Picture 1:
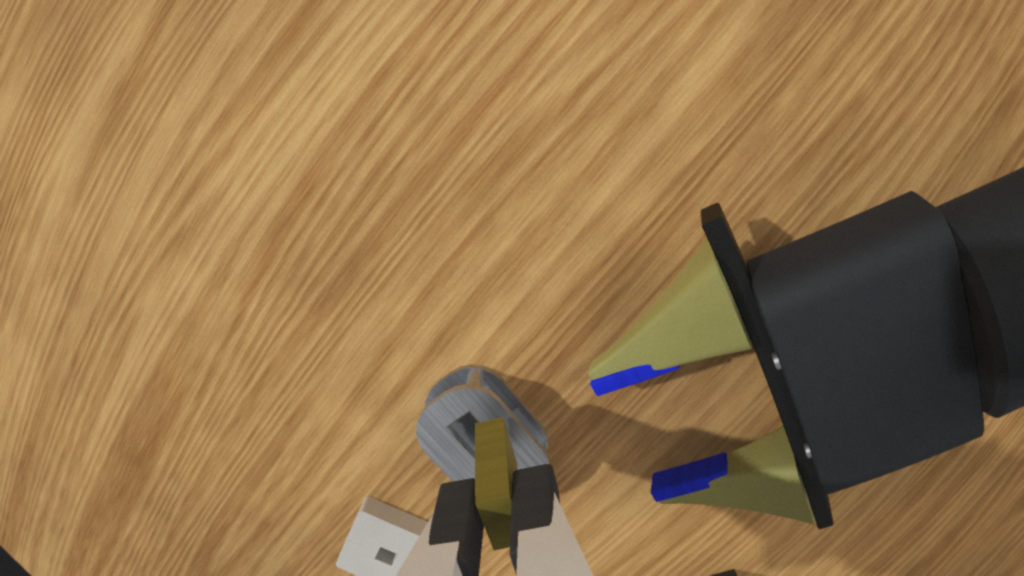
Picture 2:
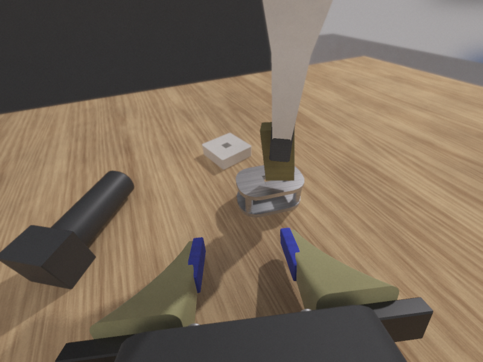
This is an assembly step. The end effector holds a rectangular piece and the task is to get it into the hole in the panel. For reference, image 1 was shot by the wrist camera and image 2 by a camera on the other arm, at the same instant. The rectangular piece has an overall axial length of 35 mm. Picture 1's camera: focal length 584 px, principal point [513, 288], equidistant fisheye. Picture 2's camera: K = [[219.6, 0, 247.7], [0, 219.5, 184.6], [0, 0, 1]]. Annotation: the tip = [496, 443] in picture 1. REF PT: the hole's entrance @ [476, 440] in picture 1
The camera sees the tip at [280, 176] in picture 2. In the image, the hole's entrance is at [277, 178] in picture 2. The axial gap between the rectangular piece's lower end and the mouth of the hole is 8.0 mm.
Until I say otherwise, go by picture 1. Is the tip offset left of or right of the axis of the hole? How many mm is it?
6.0 mm right
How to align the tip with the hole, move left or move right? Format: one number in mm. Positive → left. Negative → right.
6.0
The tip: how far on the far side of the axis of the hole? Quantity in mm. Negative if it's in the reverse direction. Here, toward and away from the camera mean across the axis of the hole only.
-4.2
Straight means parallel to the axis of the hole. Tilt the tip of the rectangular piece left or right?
Right
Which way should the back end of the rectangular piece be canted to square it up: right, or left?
It should be canted left.
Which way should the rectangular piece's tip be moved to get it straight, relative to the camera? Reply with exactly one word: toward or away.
away
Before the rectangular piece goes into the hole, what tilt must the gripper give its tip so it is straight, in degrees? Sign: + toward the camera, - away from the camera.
-6°
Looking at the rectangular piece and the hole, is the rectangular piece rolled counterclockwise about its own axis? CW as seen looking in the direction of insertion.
No
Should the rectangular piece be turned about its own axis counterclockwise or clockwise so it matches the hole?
Counterclockwise
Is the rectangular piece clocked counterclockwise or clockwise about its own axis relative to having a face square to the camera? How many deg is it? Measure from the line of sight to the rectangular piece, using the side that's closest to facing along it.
12° counterclockwise
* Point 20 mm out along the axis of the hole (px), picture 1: [471, 474]
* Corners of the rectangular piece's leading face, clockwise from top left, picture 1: [474, 423], [503, 416], [517, 462], [489, 468]
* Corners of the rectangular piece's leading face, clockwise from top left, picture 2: [267, 171], [294, 171], [294, 180], [265, 180]
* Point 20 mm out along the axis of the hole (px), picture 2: [279, 153]
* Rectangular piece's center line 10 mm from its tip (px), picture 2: [279, 163]
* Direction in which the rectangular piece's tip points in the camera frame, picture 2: [0.14, 0.71, 0.69]
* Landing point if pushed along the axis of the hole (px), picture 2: [279, 185]
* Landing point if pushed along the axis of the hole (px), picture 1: [497, 430]
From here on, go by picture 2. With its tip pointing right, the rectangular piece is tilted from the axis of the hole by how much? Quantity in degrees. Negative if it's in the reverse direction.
7
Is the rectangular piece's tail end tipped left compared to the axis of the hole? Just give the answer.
Yes
